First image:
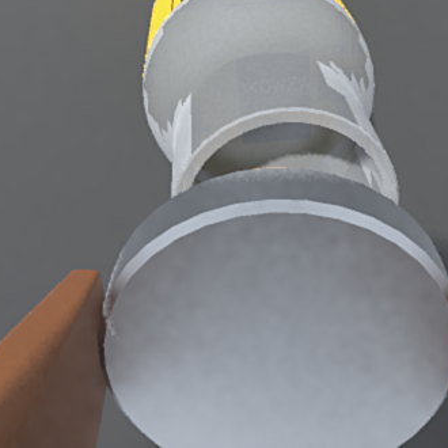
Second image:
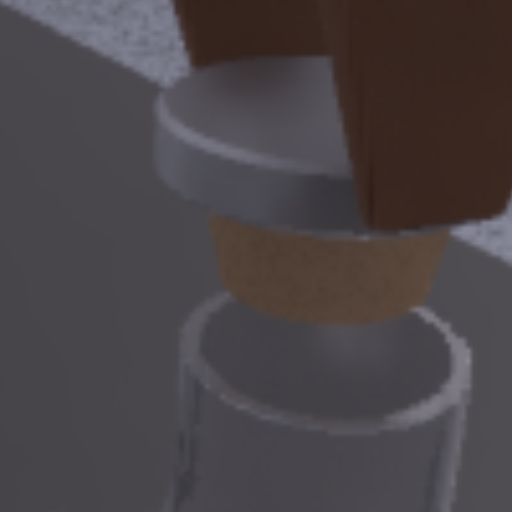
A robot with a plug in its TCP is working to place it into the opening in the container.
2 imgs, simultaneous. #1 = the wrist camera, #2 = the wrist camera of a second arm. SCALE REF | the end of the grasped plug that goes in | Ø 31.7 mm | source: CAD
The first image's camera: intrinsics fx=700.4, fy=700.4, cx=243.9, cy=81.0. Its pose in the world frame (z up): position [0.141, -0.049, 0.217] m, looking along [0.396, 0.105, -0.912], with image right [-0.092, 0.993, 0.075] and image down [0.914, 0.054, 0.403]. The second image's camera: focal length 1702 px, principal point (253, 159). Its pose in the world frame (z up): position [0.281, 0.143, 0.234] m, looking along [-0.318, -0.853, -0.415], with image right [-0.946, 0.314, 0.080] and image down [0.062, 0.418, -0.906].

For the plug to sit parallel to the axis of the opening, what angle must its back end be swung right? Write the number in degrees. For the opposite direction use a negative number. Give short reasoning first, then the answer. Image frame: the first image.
Leading end at (274, 242)
20 mm back along its center line: (279, 339)
If it were straight, that would be at (292, 340)
The difference has a component of 13.1 px left
At about 8.01 px/mm, that's 13.1 / 8.01 = 1.6 mm
Its back end leans asin(1.6 / 20) = 5° that way, so its leading end points right
=> 5
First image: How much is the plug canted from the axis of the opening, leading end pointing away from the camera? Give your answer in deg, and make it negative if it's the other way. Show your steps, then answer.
Leading end at (274, 242)
20 mm back along its center line: (279, 339)
If it were straight, that would be at (292, 340)
The difference has a component of 2.8 px toward the camera
At about 6.08 px/mm, that's 2.8 / 6.08 = 0.5 mm
Its back end leans asin(0.5 / 20) = 1° that way, so its leading end points away from the camera
=> 1
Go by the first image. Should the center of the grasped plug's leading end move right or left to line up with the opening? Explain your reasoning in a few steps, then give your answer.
Leading end at (274, 242), opening at (286, 211)
Gap along the axis ≈ 8.2 mm
Pushed straight in, it lands at (268, 211)
Its miss has a component of 17.3 px left
Scale that way ≈ 6.18 px/mm
Offset = 17.3 / 6.18 = 2.8 mm
=> Right
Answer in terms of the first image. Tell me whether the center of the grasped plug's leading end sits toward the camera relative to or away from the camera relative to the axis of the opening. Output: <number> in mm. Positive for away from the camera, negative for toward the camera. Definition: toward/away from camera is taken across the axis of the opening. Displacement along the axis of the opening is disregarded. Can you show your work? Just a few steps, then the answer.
The first image: leading end at (274, 242), opening at (286, 211)
The second image: leading end at (324, 280), opening at (326, 347)
Let g be the gap along the axis, d the offset away from the first image's camera, and s the offset to the right in the first image
s ≈ -2.8 mm
In the first image it looks 4.0 mm out along the axis: 0.58 g + 0.82 d + 0.02 s = 4.0
In the second image it looks 8.4 mm out along the axis: 0.86 g - 0.33 d - 0.39 s = 8.4
Solving: g = 8.2 mm, d = -0.8 mm
=> -0.8
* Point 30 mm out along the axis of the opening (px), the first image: (318, 351)
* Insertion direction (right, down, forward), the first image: [-0.07, -0.40, 0.91]
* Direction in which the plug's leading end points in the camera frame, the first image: [0.01, -0.40, 0.92]
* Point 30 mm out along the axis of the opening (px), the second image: (351, 132)
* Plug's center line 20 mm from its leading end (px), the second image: (335, 131)
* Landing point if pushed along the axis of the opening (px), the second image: (318, 335)
